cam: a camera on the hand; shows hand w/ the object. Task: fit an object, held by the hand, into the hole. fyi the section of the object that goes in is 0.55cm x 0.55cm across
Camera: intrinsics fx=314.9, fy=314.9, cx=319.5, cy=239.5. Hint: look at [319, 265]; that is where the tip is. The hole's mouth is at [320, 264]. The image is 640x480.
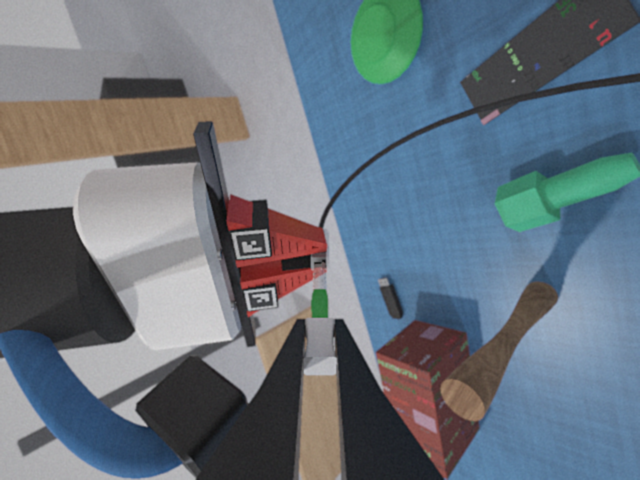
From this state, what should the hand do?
It's lined up and straight, so slide it straight in.
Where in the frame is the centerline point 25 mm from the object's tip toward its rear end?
[319, 304]
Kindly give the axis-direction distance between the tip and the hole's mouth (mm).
1
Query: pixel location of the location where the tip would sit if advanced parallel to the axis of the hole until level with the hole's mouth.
[319, 263]
